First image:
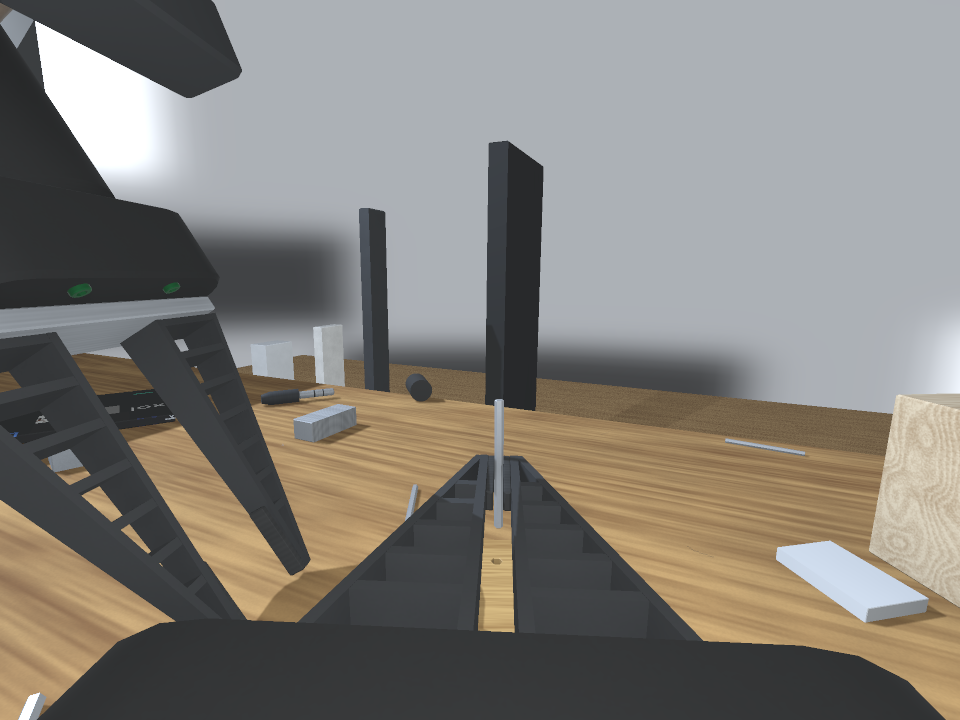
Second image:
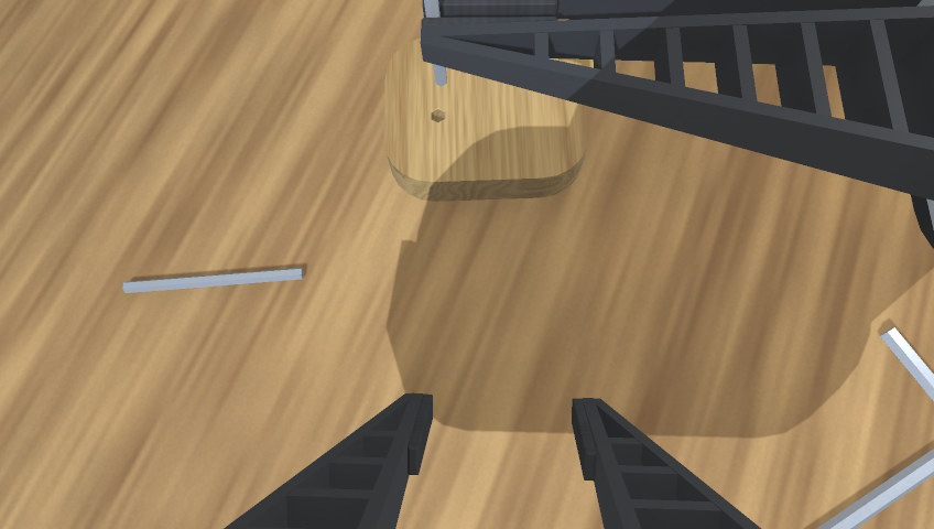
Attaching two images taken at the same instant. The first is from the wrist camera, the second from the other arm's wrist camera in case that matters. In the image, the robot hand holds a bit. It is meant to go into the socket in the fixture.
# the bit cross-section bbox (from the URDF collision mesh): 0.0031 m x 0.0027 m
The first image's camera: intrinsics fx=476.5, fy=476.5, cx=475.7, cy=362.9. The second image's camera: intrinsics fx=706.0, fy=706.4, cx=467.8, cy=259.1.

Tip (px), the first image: (498, 526)
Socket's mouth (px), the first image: (496, 561)
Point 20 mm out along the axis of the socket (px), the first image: (497, 507)
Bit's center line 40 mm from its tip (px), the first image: (499, 413)
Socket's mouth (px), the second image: (437, 115)
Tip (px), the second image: (441, 81)
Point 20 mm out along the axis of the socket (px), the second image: (431, 67)
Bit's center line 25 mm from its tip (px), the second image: (432, 10)
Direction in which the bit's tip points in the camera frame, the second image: [0.04, 0.33, 0.94]
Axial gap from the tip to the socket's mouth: 14.2 mm
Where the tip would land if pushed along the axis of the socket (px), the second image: (445, 113)
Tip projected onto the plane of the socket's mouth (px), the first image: (497, 564)
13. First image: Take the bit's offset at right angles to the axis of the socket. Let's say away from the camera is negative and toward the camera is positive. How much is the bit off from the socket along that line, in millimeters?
+1.9 mm
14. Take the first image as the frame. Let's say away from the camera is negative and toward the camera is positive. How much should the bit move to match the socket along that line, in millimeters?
-1.9 mm
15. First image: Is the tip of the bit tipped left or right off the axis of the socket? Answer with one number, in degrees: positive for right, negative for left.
1
